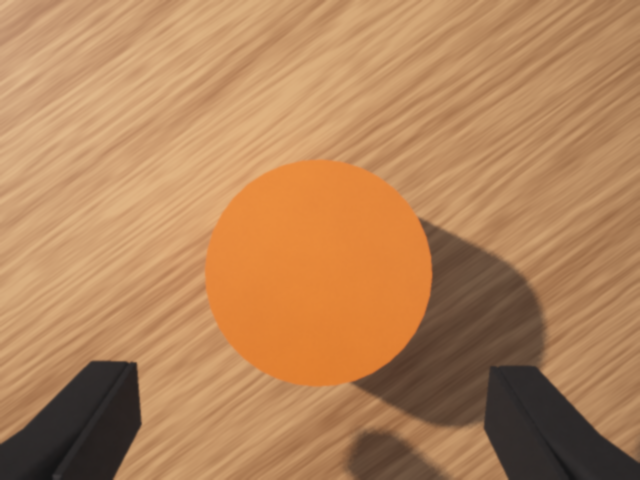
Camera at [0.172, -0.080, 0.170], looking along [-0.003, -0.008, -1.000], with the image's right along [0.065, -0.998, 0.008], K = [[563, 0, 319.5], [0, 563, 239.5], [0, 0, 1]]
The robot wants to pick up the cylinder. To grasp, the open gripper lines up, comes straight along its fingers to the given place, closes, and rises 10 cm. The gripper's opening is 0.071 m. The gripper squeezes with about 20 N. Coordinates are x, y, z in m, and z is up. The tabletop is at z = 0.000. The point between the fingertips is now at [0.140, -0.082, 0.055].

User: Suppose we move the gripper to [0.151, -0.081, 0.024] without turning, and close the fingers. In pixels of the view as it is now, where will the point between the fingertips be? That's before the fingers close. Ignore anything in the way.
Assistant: [312, 317]

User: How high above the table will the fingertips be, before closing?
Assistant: 0.024 m

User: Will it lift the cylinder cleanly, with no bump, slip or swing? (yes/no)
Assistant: yes

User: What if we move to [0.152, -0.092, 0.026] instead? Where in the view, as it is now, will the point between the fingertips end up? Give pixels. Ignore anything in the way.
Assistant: [354, 320]

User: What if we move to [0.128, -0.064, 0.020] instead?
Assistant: [242, 400]
